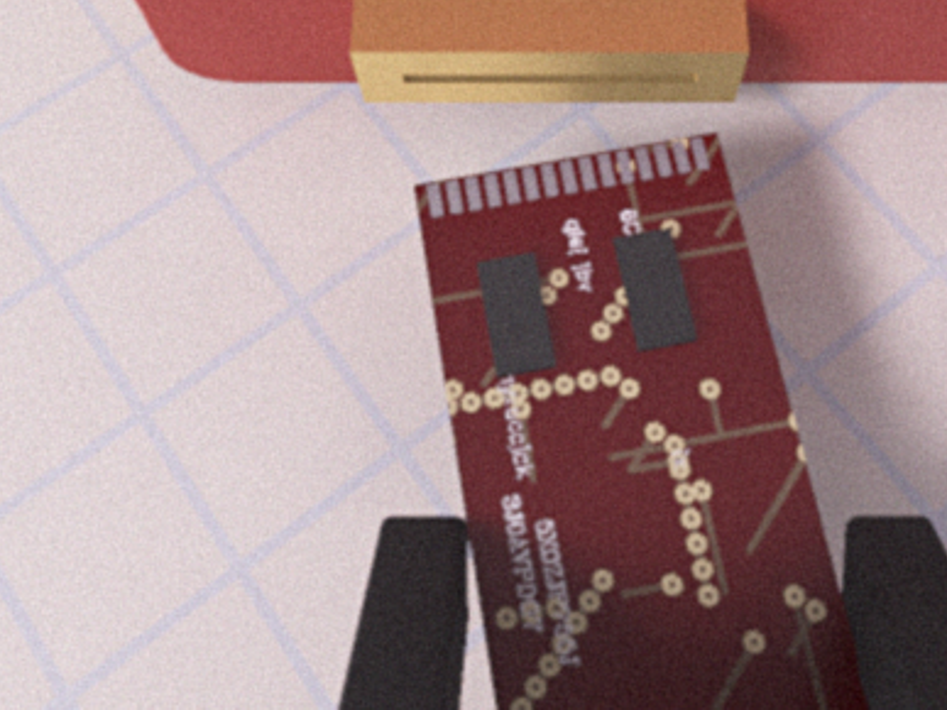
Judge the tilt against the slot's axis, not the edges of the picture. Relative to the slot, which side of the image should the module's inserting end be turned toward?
Right
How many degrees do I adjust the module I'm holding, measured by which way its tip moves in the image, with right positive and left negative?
11°
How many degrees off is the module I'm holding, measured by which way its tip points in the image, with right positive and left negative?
-11°
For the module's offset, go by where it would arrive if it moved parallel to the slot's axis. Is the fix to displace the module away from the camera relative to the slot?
Yes
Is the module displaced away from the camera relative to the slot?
No
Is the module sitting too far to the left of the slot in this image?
No
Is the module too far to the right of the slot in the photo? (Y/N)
Y
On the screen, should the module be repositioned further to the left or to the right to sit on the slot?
It should be repositioned further to the left.
